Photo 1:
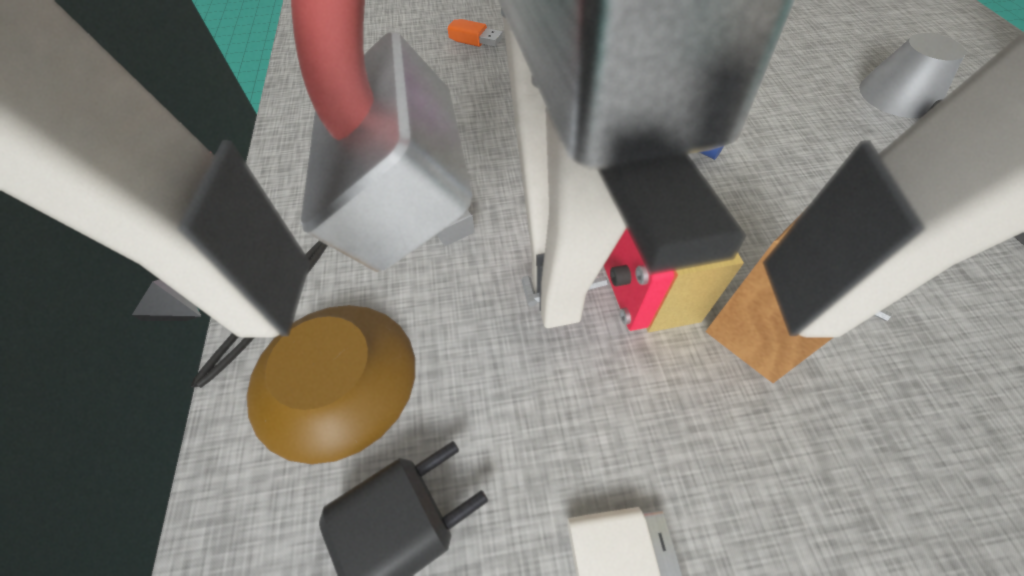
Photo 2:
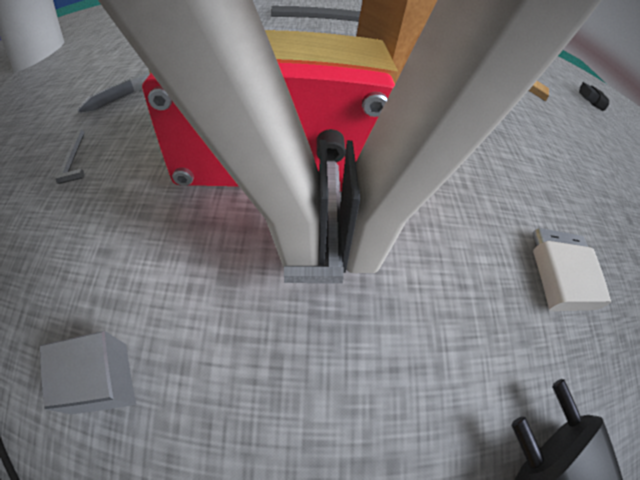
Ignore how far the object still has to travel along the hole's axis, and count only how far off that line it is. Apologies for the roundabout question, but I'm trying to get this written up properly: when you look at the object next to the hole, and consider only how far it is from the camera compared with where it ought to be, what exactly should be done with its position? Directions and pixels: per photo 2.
Move it closer to the camera
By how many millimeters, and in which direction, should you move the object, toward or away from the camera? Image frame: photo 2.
2 mm toward the camera
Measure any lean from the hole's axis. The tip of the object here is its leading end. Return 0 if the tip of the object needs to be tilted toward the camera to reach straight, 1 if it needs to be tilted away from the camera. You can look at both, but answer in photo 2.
1
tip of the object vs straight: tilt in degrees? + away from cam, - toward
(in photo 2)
-7°
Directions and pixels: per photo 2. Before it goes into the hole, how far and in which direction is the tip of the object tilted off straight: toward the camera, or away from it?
7° toward the camera
